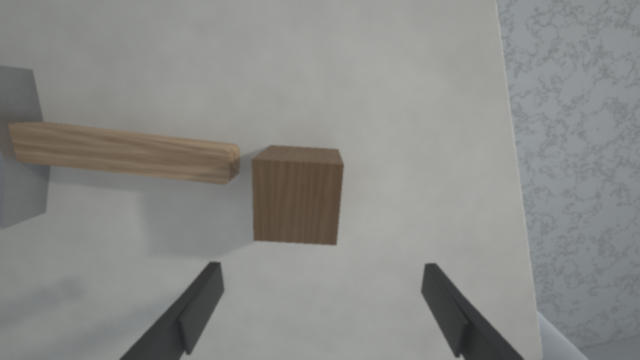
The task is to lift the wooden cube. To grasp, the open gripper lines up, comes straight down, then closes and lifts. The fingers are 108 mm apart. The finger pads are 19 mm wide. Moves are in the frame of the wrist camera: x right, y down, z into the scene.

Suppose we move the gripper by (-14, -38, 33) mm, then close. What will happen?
It's held firmly, and lifts cleanly.

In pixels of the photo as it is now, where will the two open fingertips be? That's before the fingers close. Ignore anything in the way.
(222, 201) and (381, 202)

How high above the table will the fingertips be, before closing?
32 mm
